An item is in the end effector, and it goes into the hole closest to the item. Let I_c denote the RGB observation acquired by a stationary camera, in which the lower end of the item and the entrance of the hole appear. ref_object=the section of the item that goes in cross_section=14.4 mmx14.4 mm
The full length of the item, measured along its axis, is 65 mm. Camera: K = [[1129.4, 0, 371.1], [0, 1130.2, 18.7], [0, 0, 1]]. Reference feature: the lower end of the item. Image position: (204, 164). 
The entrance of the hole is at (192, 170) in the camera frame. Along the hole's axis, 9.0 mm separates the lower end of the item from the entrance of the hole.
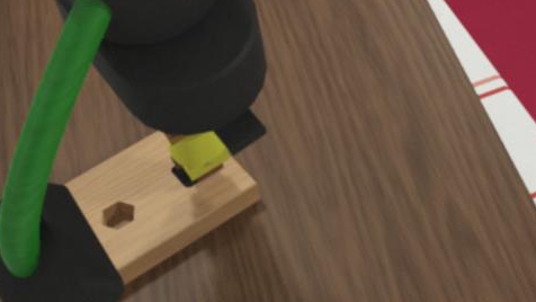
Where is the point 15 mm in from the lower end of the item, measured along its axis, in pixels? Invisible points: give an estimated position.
(200, 150)
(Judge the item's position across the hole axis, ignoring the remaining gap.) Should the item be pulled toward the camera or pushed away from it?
pushed
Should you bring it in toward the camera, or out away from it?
Out away from it
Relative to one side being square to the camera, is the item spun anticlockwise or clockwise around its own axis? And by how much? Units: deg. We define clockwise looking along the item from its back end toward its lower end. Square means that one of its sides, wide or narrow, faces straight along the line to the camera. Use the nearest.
15° anticlockwise
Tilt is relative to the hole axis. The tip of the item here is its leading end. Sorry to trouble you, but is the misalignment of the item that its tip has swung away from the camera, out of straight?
Yes
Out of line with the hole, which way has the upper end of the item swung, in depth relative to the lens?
Toward the lens
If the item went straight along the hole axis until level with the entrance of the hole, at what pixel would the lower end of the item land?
(207, 176)
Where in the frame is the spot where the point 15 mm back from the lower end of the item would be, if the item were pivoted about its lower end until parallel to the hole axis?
(199, 144)
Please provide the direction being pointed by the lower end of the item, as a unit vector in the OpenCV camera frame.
[0.03, 0.58, 0.81]
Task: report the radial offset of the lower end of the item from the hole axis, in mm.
9.4
